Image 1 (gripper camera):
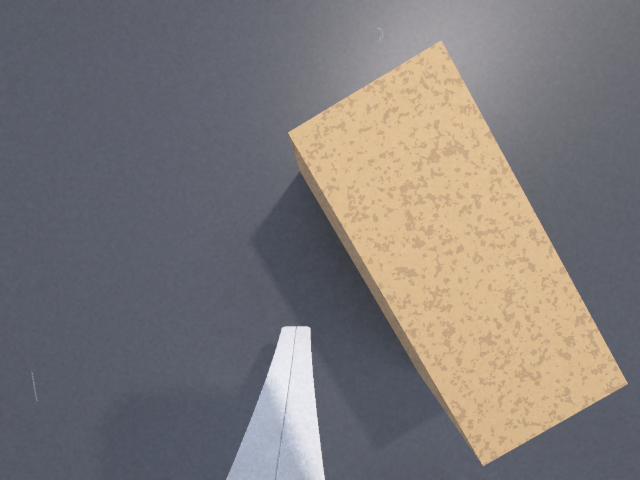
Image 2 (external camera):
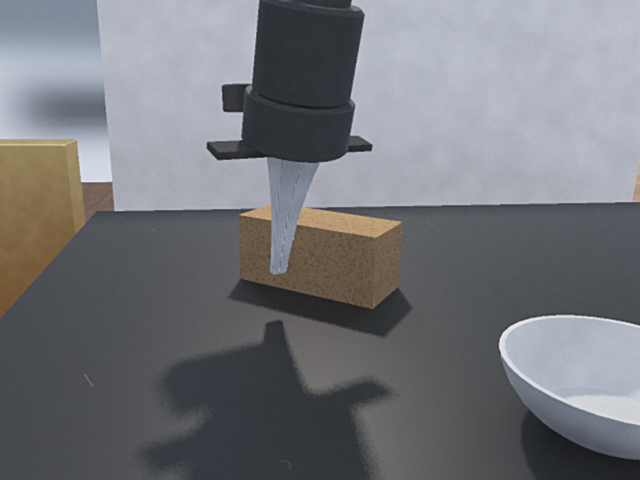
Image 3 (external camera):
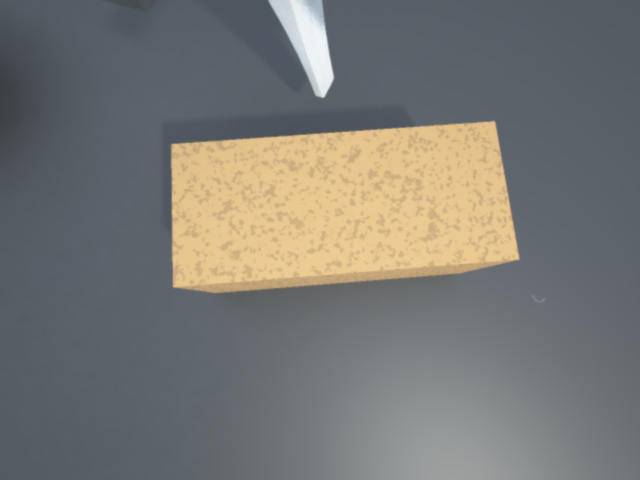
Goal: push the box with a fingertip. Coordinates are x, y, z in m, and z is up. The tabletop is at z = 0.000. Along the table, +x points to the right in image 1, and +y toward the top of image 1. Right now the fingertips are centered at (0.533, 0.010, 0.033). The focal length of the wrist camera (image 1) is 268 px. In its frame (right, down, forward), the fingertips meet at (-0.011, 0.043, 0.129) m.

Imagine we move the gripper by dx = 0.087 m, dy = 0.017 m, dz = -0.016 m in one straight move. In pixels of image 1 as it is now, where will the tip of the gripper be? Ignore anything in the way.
(459, 287)

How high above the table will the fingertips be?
0.016 m

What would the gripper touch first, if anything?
The box
